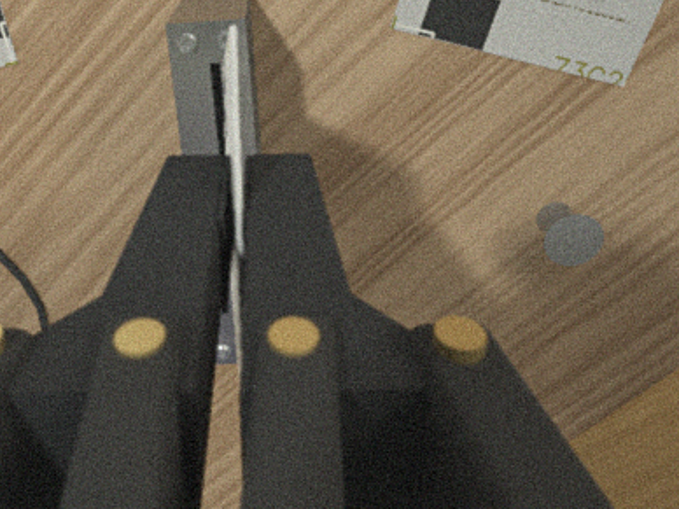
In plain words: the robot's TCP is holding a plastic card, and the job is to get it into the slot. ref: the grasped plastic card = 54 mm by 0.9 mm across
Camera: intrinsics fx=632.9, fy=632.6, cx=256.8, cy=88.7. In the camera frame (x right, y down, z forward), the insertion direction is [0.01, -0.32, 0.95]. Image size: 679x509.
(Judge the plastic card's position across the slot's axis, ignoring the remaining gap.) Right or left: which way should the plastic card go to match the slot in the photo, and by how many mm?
Left, 1.2 mm
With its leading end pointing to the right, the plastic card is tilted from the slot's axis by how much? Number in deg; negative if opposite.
-2
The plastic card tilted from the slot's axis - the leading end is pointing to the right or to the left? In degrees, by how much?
Left, 2°
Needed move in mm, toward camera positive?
-3.1 mm
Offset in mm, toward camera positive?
3.1 mm
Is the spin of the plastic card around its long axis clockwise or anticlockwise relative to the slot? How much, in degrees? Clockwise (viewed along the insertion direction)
Clockwise, 3°
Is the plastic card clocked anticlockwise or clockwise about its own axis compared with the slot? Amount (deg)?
Clockwise, 3°
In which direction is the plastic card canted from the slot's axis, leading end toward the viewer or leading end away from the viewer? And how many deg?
Away, 20°
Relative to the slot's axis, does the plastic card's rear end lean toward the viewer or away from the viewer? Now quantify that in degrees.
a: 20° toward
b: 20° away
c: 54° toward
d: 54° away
a
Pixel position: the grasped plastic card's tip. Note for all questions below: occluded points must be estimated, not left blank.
x=227, y=163
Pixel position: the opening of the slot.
x=224, y=156
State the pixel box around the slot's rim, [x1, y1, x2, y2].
[209, 62, 237, 240]
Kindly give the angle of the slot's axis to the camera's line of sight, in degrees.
25°
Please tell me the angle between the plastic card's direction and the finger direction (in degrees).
20°
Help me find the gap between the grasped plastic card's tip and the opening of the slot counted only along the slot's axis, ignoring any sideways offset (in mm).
10.8 mm
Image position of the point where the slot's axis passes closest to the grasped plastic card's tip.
x=221, y=172
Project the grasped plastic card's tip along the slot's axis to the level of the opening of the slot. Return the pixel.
x=229, y=147
